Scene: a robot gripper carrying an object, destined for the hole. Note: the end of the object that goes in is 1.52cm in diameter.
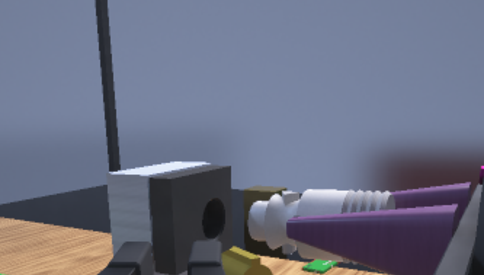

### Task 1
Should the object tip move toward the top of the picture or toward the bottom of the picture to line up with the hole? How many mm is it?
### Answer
1.2 mm down
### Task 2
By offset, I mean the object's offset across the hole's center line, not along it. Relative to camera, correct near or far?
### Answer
Near
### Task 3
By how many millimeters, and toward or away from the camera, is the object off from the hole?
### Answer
5.0 mm away from the camera.
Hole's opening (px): [214, 219]
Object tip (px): [256, 220]
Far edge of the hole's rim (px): [224, 220]
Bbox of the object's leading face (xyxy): [248, 202, 263, 239]
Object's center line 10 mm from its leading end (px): [280, 222]
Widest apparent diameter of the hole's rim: 40 px
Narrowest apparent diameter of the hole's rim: 21 px
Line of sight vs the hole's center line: 59°
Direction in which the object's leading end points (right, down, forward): [-0.88, -0.06, 0.48]
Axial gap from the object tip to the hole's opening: 15.8 mm
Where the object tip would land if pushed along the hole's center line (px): [221, 217]
